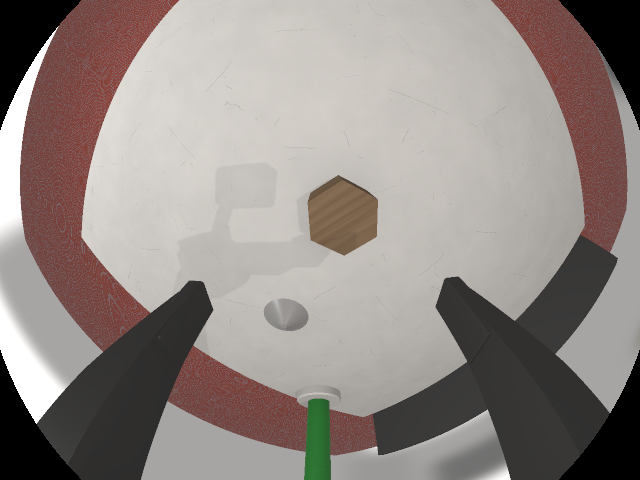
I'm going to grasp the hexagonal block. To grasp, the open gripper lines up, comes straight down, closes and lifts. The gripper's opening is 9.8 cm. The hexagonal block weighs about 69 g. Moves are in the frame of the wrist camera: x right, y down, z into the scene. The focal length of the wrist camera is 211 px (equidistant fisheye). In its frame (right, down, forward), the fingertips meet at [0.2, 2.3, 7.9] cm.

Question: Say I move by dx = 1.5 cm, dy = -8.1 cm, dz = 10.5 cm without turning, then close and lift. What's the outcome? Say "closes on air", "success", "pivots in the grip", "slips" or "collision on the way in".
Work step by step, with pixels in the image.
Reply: Open fingertips: [285, 177] and [391, 177]
Their height above the table: 1.2 cm
Way in: clear.
The fingers overlap it by 3.1 cm from their tips.
They meet a corner or a slope.
That's too steep for friction to hold.
Answer: slips

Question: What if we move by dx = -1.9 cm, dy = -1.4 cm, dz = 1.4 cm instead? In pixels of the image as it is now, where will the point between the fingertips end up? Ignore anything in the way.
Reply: [281, 260]

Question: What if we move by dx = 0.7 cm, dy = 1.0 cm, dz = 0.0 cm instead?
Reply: [340, 324]

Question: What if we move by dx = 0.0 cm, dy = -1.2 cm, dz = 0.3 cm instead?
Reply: [324, 269]

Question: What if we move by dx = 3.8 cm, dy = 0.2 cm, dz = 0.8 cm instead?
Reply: [409, 296]
